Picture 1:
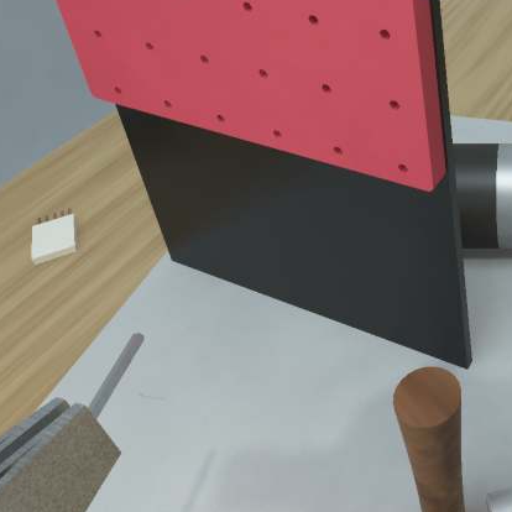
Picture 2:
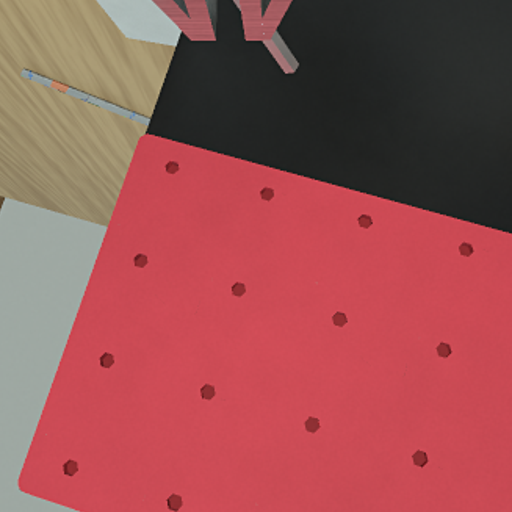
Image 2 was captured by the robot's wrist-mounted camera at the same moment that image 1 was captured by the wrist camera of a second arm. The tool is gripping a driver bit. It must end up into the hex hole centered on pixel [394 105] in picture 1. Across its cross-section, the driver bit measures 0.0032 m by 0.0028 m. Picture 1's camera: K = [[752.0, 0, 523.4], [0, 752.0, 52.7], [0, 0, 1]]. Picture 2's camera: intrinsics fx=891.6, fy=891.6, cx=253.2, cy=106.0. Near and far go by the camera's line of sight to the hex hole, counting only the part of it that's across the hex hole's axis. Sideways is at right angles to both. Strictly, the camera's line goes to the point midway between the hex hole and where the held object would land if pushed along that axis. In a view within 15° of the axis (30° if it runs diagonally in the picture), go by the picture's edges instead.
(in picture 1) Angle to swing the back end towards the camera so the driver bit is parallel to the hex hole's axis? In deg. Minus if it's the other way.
-13

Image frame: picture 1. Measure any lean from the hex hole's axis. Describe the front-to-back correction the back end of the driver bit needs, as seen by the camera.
Leaning away from the camera

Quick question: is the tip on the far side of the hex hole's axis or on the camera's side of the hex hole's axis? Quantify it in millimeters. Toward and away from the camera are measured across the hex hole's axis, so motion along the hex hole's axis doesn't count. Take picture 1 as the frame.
Far side, 42.6 mm

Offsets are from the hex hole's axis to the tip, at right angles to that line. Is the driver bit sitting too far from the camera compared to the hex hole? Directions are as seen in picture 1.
Yes

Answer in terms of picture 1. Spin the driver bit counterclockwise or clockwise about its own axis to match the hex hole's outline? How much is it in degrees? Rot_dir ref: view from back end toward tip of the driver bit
Unclear from this view: probably between 19° clockwise and 9° counterclockwise. I'd look again from closer, or from another side.

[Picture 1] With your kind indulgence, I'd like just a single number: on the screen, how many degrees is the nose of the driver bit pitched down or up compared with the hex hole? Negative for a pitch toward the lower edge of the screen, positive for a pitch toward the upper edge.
+15°

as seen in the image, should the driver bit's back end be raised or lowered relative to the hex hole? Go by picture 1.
it should be raised.

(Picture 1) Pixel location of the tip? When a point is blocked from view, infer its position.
(139, 336)

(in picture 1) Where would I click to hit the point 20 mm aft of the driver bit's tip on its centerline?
(96, 405)

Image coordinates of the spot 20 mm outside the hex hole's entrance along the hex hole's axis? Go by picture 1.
(358, 141)

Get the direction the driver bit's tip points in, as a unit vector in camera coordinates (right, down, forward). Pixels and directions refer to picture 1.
[0.07, -0.52, 0.85]

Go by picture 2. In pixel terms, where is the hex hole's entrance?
(140, 260)

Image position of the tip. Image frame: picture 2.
(290, 66)

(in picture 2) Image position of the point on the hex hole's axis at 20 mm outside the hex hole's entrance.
(126, 245)

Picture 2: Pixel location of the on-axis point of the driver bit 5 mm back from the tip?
(281, 52)

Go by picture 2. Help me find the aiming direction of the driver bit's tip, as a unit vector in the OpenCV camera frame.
[0.35, 0.41, 0.84]

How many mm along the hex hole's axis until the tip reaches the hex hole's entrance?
81.9 mm

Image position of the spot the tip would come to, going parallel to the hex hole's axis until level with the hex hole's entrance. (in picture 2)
(291, 186)

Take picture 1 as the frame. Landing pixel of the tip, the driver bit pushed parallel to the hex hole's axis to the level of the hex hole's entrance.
(326, 155)
